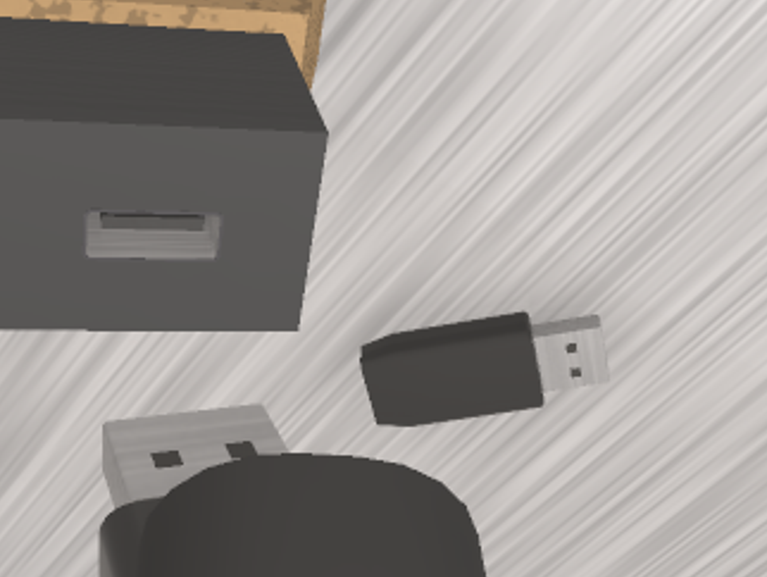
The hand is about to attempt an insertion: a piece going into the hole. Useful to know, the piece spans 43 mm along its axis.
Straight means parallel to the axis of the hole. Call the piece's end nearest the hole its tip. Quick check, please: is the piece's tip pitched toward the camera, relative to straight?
No
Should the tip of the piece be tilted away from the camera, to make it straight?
No
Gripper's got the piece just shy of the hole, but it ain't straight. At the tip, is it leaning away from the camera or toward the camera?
Away
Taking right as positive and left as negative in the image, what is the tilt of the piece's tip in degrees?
-9.3°
